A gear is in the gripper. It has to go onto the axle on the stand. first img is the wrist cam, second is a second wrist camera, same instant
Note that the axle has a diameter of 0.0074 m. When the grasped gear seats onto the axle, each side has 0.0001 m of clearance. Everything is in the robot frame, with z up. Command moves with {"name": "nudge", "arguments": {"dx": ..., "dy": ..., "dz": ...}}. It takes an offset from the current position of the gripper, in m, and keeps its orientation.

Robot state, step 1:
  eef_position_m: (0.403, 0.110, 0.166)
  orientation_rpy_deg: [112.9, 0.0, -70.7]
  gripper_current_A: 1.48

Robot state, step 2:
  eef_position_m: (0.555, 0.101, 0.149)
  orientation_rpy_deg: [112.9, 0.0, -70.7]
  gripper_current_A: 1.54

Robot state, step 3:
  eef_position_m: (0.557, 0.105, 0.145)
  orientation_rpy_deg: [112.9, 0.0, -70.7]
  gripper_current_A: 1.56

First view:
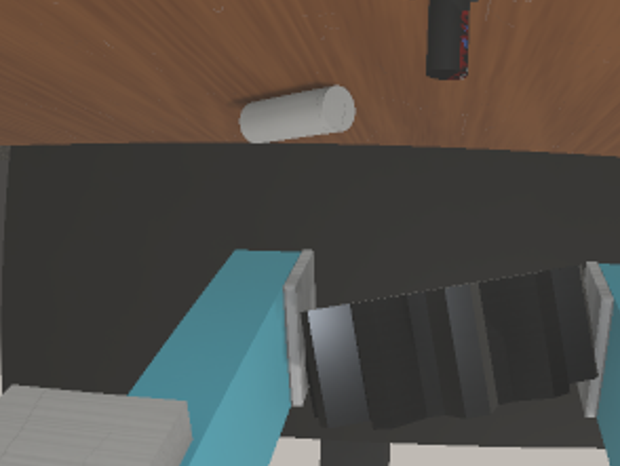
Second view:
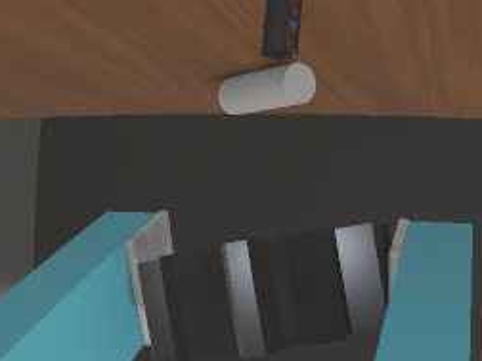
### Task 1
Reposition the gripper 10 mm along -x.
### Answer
{"name": "nudge", "arguments": {"dx": -0.010, "dy": 0.000, "dz": 0.000}}
